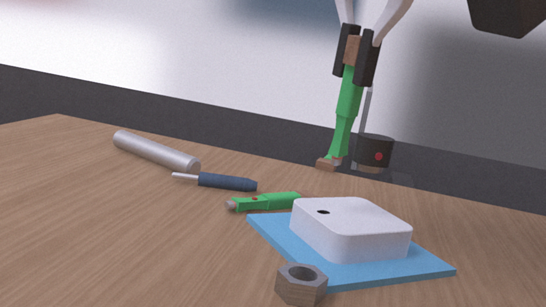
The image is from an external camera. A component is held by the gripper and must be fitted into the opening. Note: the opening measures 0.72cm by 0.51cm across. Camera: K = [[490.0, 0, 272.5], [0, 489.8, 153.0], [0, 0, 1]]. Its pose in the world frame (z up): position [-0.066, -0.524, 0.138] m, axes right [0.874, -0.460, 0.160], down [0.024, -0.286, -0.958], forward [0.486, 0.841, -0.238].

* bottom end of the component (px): x=335, y=164
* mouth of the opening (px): x=323, y=212
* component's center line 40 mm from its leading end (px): x=352, y=88
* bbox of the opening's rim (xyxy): [317, 210, 329, 214]
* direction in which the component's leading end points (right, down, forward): [-0.16, 0.93, 0.33]
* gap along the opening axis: 0.0267 m
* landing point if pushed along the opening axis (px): x=326, y=211
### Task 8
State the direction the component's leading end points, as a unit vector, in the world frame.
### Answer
[0.05, 0.09, -0.99]
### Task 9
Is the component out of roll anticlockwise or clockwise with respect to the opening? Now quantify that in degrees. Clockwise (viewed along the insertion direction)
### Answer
Unclear from this view: somewhere between 0 deg and 38 deg anticlockwise. I'd look again from closer, or from another side.
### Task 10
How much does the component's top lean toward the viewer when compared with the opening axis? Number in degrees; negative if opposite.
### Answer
6
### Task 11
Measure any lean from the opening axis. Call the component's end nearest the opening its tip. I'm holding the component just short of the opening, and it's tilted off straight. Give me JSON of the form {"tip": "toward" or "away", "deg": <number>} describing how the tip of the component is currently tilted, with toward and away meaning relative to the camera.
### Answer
{"tip": "away", "deg": 6}
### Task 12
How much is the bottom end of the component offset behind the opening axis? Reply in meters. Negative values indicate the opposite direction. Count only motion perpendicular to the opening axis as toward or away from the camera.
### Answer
0.0010
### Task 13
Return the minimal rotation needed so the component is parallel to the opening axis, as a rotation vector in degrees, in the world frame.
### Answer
[-5, 3, 0]
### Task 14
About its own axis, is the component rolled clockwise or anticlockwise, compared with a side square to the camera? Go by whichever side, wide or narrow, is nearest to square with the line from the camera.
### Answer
clockwise
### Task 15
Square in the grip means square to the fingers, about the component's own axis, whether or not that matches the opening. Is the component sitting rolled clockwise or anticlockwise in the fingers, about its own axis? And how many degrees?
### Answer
Unclear from this view: somewhere between 10 deg anticlockwise and 48 deg anticlockwise. I'd look again from closer, or from another side.
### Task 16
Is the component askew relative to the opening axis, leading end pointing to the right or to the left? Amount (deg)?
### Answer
left, 1 deg
